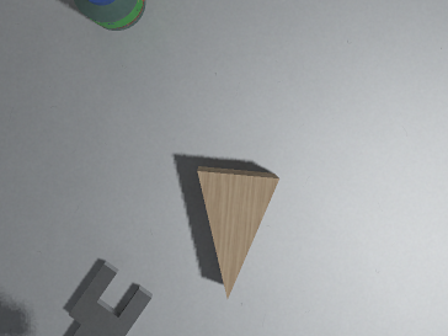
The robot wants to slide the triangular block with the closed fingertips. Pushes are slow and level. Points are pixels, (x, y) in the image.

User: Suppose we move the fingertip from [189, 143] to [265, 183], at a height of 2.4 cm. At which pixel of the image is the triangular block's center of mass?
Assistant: [233, 212]

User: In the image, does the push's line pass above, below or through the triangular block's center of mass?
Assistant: Above it

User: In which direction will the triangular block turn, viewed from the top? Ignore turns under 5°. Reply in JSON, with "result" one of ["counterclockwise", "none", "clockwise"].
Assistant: {"result": "clockwise"}
